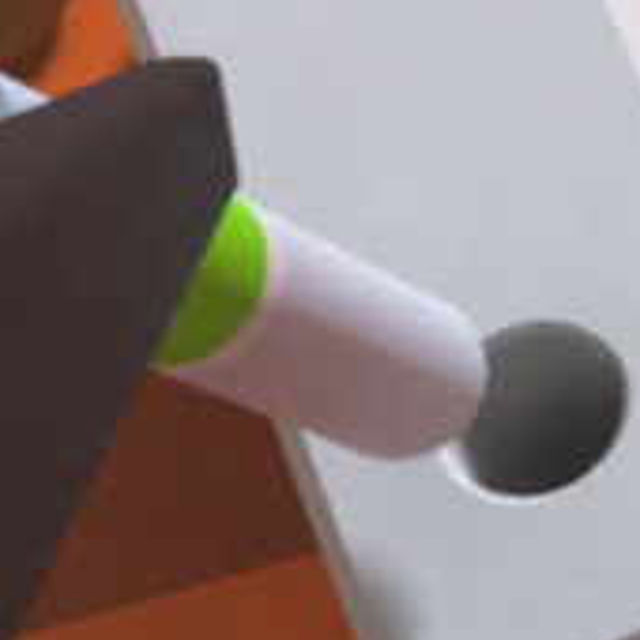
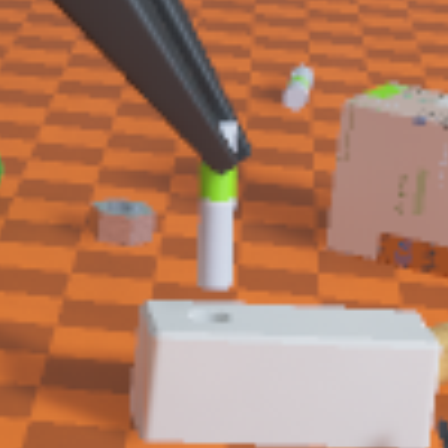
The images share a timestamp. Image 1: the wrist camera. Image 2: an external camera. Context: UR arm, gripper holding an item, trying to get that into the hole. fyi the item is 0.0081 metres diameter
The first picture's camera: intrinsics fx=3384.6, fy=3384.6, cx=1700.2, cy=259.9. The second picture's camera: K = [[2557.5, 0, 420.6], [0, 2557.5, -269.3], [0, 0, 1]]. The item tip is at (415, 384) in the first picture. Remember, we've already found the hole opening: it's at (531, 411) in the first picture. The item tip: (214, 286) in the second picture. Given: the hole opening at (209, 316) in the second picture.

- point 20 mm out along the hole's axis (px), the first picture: (390, 247)
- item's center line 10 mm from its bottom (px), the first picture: (303, 332)
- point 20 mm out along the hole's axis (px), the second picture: (219, 230)
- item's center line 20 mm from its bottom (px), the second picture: (216, 198)
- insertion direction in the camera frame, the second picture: [-0.12, 0.99, 0.08]
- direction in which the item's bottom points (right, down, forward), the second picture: [-0.02, 0.99, -0.10]
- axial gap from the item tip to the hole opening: 5.8 mm
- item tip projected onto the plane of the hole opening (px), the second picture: (211, 311)
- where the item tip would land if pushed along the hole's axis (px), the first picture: (455, 427)
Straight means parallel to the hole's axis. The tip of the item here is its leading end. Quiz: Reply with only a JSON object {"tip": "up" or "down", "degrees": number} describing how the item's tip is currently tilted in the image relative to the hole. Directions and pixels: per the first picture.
{"tip": "up", "degrees": 8}
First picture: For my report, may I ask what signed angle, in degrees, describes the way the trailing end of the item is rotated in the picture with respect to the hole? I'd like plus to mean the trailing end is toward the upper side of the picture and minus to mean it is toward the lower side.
-8°
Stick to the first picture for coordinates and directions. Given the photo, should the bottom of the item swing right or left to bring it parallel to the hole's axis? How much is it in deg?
9° left
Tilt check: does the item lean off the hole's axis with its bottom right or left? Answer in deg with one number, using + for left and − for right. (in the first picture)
-9
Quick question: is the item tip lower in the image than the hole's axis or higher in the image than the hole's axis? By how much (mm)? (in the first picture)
0.9 mm lower
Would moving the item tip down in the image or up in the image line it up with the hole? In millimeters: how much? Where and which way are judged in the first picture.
0.9 mm up
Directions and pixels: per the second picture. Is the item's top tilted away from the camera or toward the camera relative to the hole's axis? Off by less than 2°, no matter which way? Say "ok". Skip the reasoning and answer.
away
